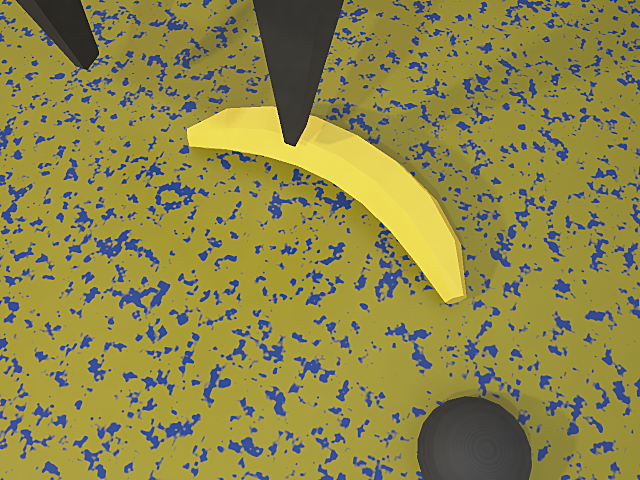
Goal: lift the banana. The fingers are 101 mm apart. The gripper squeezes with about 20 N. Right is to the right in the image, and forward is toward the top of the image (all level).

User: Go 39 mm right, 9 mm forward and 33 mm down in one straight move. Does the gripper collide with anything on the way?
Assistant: Yes
